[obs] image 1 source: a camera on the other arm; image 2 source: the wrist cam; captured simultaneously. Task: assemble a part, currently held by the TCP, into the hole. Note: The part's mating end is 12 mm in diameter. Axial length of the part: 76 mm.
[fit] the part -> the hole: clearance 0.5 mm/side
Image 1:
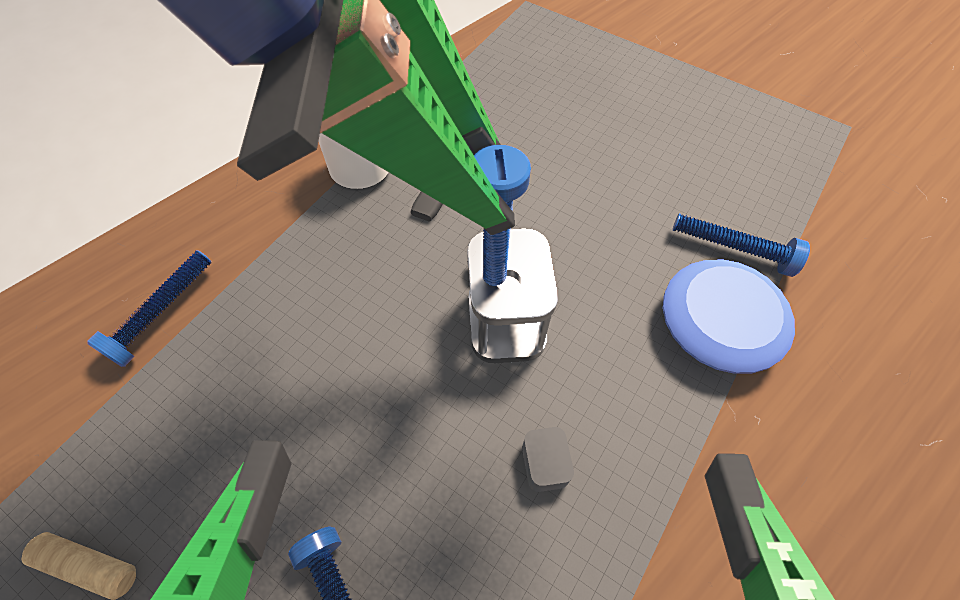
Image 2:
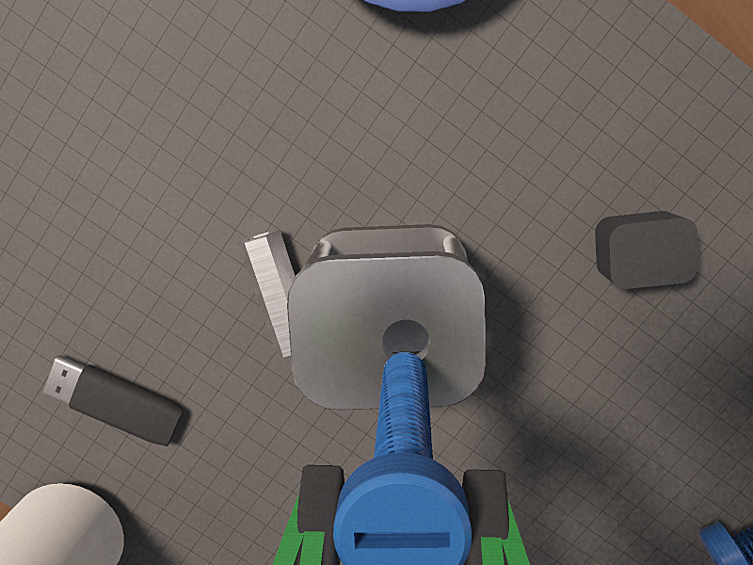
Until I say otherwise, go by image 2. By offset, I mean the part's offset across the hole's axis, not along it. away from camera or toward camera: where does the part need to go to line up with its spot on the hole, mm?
toward camera, 7.1 mm
